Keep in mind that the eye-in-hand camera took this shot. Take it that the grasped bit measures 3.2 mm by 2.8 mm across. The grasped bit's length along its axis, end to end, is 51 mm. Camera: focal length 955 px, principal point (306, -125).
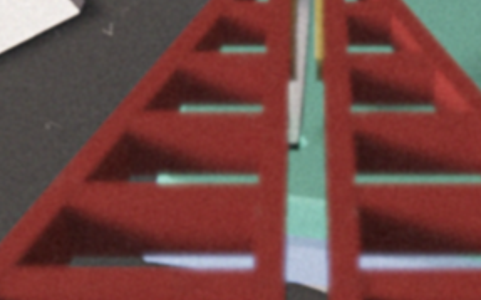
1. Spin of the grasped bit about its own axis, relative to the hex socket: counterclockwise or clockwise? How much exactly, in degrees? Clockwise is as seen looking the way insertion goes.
Unclear from this view: probably between 2 degrees counterclockwise and 33 degrees counterclockwise. I'd look again from closer, or from another side.
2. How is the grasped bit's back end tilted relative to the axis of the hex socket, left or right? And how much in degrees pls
right, 3 degrees
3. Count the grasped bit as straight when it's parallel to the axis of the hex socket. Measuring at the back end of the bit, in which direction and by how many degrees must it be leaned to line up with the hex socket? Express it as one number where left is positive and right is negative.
+3°
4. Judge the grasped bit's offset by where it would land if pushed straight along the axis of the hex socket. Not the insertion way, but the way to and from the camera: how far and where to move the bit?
1.4 mm farther from the camera
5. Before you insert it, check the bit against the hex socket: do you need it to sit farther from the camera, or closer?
Farther
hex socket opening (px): (293, 142)
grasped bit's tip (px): (292, 137)
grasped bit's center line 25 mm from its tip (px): (301, 24)
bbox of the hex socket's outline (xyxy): [283, 134, 304, 149]
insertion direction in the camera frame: [-0.01, 0.87, 0.49]
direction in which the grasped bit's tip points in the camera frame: [-0.06, 0.86, 0.50]
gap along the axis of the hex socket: 2.5 mm
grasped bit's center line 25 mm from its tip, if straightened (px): (292, 23)
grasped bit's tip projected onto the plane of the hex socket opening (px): (292, 147)
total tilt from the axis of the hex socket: 3 degrees
